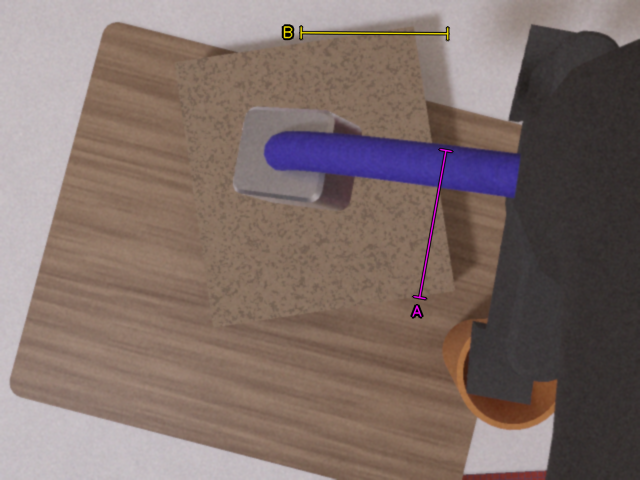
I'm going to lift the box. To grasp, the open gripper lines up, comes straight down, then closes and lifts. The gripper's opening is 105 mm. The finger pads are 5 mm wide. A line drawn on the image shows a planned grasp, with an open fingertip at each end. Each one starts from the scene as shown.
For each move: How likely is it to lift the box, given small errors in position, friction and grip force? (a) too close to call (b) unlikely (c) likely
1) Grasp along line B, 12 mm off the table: b
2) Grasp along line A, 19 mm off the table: b
